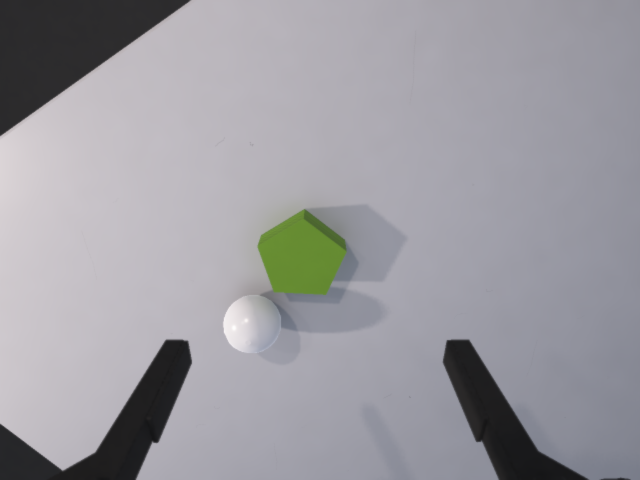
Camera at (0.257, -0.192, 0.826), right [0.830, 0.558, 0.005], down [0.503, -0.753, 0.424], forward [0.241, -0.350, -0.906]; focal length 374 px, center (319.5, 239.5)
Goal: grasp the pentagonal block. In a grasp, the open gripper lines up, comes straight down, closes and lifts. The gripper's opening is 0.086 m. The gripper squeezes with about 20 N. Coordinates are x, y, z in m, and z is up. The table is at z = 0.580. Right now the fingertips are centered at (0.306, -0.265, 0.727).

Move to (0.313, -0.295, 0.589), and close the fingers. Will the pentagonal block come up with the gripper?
Yes

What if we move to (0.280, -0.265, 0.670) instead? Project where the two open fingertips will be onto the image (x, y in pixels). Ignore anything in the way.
(177, 240) and (364, 240)

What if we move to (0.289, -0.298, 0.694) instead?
(146, 330) and (342, 330)

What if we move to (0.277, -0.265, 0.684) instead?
(159, 250) and (361, 250)

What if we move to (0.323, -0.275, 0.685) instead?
(243, 318) and (430, 318)
